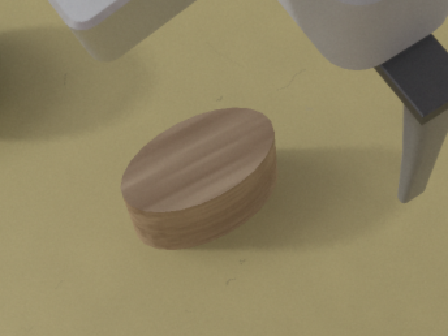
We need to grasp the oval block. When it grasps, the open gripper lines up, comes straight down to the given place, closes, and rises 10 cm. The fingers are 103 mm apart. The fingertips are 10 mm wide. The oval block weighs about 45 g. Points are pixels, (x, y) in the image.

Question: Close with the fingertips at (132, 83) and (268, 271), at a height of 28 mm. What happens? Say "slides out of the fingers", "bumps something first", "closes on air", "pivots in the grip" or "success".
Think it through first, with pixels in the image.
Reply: Way in: clear.
The fingers overlap it by 12 mm from their tips.
Width at the pads: 36 mm
Once gripped, the pads press on it head-on.
Weight: about 45 g
Center of mass: (202, 179), 1 mm horizontally from the middle of where it's gripped
The pads can hold that.
Answer: success
